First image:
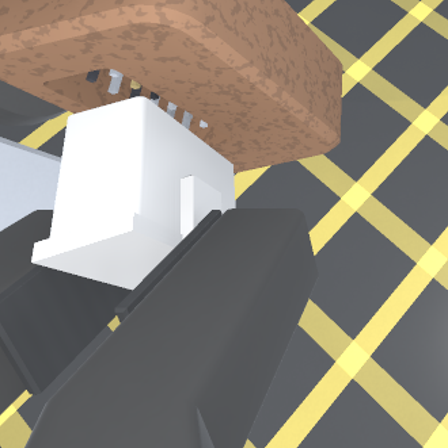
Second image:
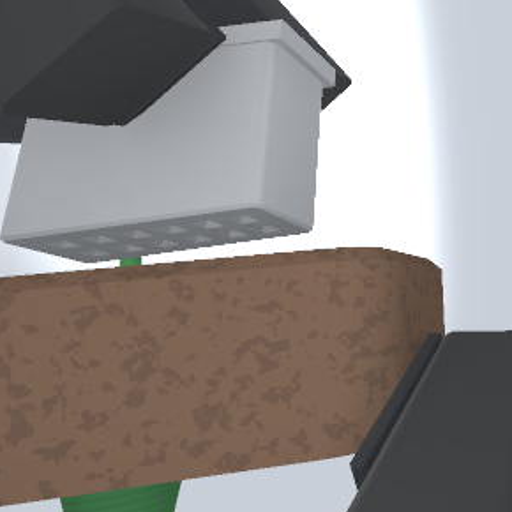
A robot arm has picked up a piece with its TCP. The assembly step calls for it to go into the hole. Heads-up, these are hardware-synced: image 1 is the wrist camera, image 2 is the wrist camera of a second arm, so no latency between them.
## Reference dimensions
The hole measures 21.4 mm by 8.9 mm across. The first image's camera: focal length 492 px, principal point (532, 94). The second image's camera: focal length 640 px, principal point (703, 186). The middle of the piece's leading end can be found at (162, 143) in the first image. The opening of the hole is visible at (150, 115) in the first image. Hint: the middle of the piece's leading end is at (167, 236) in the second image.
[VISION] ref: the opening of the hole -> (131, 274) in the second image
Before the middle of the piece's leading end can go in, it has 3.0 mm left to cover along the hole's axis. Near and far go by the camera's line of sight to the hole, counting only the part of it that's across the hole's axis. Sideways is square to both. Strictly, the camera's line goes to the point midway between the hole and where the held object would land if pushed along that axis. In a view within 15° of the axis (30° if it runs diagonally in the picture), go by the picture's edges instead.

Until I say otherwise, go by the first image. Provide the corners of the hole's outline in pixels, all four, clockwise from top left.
(38, 83), (110, 66), (235, 139), (180, 151)
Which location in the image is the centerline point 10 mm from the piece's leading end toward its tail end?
(160, 210)
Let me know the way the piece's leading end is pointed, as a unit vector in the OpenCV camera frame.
[-0.35, -0.79, 0.50]
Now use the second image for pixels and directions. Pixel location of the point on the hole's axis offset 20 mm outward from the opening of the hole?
(137, 53)
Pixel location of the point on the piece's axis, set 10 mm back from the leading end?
(182, 133)
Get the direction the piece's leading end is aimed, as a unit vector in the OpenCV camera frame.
[0.15, 0.93, -0.34]
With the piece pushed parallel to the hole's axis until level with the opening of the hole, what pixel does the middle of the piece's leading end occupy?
(166, 271)
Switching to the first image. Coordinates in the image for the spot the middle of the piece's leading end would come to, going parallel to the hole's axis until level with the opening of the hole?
(166, 123)
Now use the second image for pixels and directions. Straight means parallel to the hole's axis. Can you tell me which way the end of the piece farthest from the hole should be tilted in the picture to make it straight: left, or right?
Left
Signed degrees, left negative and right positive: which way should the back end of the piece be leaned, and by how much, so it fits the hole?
-5°
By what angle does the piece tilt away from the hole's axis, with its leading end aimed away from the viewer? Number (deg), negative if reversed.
-10
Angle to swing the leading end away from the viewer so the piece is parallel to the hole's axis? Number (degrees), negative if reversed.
10
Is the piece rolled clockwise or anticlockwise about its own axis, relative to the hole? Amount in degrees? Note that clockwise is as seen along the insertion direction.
8° clockwise
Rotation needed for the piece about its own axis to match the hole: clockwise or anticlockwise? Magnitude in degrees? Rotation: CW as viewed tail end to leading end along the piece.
8° anticlockwise
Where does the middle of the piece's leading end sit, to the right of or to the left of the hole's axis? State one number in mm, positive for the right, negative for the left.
2.3
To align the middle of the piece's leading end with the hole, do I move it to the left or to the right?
Left
